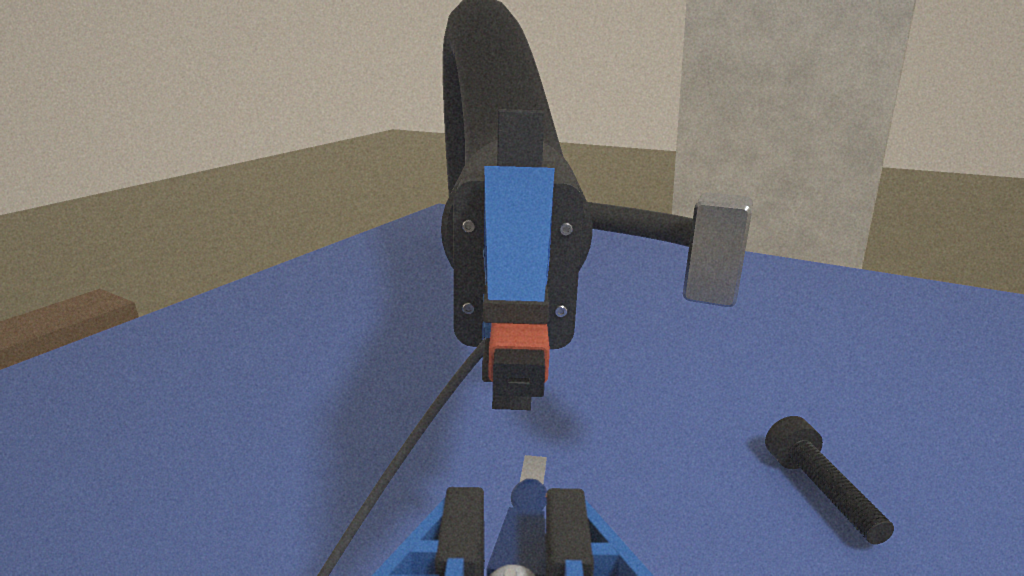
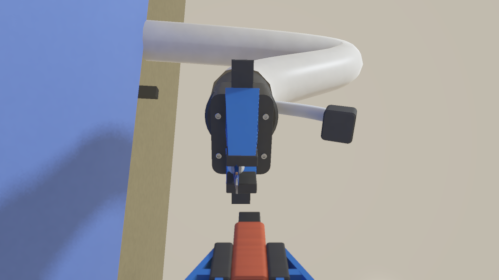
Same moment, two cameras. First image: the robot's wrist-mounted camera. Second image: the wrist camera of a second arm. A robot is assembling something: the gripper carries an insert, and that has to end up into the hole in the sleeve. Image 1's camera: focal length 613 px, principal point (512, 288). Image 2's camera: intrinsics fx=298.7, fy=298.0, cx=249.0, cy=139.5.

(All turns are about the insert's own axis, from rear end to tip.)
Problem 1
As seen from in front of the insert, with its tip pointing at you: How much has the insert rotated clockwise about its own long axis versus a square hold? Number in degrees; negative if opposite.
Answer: 0
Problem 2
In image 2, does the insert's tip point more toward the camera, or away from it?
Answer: Toward
